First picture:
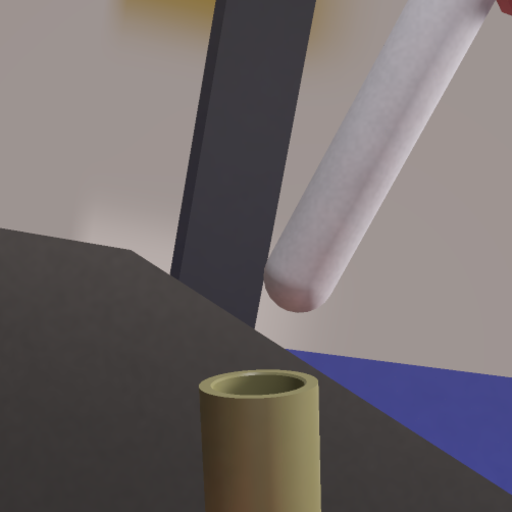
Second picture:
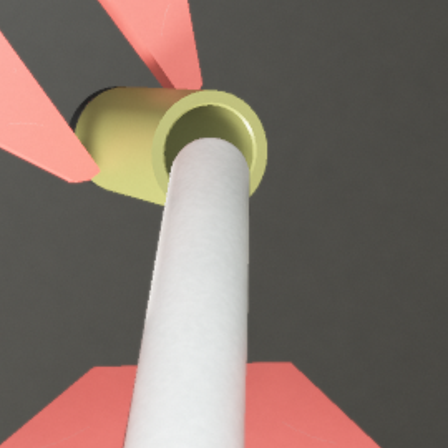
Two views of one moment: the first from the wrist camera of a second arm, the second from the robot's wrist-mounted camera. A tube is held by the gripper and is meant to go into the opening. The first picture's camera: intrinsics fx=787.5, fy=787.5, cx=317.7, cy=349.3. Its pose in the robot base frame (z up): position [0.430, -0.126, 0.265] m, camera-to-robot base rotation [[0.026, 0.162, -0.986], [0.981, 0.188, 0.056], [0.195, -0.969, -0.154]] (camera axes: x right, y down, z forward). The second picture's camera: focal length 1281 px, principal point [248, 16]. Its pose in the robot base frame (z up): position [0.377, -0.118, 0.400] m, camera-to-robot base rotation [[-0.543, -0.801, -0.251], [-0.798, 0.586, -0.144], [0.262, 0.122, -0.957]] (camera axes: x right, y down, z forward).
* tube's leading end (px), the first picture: [282, 307]
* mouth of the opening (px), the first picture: [258, 383]
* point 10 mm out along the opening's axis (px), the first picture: [256, 310]
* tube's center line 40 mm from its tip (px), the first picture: [438, 24]
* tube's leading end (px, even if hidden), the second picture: [211, 162]
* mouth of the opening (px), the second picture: [210, 152]
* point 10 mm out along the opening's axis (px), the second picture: [241, 157]
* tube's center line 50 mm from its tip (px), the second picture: [190, 393]
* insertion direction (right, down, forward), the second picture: [-0.41, 0.04, 0.91]
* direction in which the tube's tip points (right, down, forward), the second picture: [0.01, -0.27, 0.96]
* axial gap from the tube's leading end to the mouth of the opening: 0.0106 m
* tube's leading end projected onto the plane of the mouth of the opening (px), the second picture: [179, 156]
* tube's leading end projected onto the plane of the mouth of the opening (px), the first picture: [284, 386]
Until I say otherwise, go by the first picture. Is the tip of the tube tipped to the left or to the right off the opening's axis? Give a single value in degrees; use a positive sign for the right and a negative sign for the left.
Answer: -30.2
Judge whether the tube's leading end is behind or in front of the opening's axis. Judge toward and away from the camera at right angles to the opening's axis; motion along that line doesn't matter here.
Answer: in front
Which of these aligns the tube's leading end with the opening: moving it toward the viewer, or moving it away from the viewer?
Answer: away
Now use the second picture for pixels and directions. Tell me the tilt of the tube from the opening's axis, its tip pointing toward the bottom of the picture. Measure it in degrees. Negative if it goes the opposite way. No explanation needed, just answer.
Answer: -22.2
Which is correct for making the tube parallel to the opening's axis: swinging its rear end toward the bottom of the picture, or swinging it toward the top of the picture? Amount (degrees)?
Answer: up, 22.2°
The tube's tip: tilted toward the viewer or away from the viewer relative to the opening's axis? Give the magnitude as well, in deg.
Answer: away, 21.0°
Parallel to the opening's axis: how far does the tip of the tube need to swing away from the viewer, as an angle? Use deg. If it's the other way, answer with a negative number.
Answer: -21.0
